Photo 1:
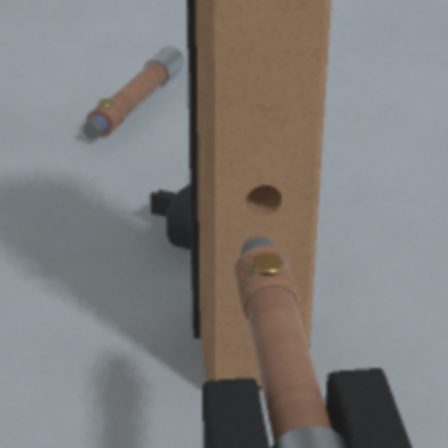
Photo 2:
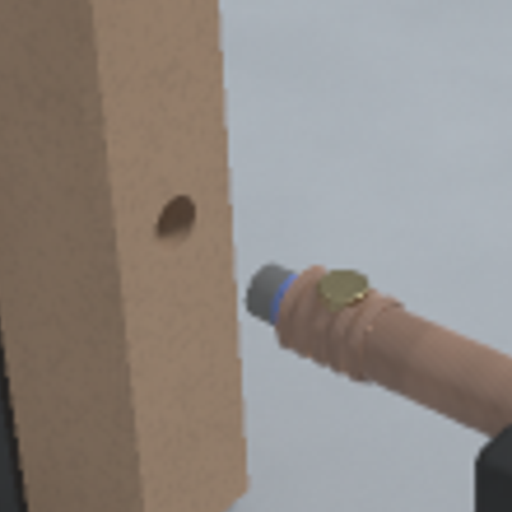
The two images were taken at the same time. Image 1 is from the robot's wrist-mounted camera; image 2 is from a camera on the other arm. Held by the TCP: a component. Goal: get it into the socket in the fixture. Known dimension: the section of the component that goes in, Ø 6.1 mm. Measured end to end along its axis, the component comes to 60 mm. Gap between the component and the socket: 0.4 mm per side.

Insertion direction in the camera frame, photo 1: [-0.10, -0.49, 0.87]
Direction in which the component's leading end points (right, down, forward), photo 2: [-0.73, -0.34, 0.60]
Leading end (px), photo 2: (262, 289)
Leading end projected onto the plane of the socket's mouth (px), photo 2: (155, 240)
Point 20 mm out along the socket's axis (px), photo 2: (316, 286)
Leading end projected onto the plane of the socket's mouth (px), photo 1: (246, 202)
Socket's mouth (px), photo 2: (175, 224)
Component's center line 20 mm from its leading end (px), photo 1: (275, 324)
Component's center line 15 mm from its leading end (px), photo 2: (377, 340)
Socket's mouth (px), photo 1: (263, 200)
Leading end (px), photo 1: (257, 250)
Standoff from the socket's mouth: 15.4 mm
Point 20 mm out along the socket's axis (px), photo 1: (281, 263)
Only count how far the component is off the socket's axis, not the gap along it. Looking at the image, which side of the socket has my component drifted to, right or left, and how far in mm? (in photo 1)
Left, 3.4 mm
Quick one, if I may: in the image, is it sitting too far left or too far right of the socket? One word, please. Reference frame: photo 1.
left
